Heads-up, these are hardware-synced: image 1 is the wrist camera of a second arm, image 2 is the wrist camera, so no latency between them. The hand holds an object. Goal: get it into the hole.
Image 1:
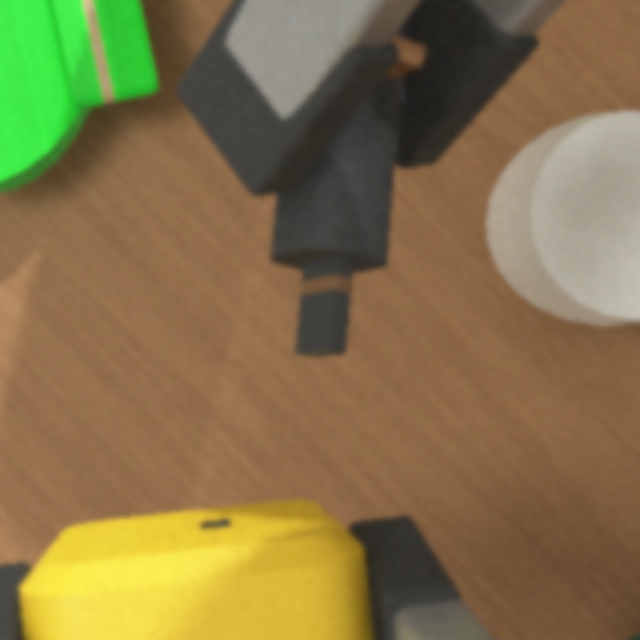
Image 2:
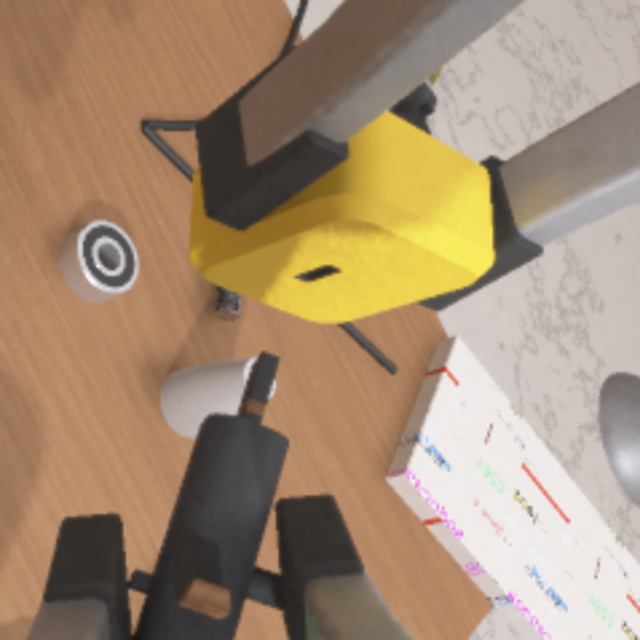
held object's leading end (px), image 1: x=320, y=354
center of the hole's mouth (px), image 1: x=215, y=523
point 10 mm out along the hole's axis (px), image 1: x=205, y=434
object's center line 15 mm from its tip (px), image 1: x=331, y=222
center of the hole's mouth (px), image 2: x=317, y=273
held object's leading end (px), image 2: x=266, y=360
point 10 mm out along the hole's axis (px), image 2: x=317, y=338
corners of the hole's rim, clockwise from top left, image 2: x=291, y=276, x=328, y=263, x=344, y=270, x=307, y=283
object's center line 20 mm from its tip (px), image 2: x=222, y=507
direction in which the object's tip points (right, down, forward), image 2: [0.29, -0.86, 0.42]
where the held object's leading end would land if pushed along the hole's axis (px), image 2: x=269, y=238
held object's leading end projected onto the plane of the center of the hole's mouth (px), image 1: x=339, y=514
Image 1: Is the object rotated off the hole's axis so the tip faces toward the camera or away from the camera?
toward
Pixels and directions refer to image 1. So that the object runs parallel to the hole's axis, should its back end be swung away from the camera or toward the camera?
toward
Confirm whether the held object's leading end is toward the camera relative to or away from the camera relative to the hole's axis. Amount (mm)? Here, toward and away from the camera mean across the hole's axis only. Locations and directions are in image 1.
2.9 mm toward
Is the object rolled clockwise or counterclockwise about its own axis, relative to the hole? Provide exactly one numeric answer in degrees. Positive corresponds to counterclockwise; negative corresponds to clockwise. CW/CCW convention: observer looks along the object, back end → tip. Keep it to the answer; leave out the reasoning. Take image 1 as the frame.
31.1
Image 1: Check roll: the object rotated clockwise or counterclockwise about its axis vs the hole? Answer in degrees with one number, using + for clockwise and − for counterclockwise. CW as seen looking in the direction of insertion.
-31.1
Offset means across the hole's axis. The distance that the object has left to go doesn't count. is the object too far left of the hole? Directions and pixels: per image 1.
no
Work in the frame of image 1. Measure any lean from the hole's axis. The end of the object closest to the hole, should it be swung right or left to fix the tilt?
It should be swung right.
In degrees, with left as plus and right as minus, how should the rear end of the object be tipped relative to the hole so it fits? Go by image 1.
+12.0°
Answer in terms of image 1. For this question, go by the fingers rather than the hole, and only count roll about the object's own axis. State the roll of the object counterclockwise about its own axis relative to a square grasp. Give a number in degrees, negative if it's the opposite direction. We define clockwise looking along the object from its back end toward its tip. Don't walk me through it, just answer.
-12.1
